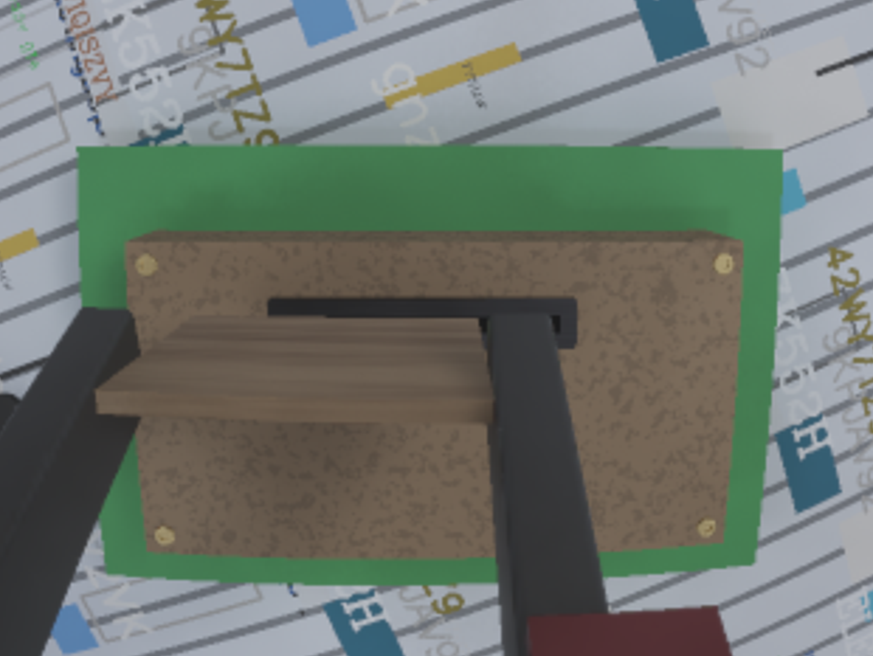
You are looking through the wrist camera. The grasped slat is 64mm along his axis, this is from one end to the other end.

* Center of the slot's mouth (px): (422, 325)
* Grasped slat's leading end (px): (333, 326)
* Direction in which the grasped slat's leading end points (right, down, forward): [-0.02, -0.08, 1.00]
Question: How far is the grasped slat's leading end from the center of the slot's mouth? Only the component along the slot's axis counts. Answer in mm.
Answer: Hard to tell from nearly end-on: probably 0 to 17 mm. A side view would help.
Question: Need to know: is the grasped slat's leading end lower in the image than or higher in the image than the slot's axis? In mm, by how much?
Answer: Higher, 2 mm
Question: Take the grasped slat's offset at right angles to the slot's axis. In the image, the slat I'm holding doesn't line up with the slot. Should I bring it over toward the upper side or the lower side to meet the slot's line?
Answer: lower
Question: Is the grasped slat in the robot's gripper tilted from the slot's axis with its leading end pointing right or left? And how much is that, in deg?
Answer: Right, 2°
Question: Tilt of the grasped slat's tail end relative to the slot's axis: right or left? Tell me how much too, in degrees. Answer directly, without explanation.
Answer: Left, 2°
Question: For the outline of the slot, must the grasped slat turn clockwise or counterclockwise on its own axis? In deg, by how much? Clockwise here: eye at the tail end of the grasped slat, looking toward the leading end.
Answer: 0°
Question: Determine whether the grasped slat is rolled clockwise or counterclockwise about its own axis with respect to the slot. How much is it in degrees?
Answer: 0°
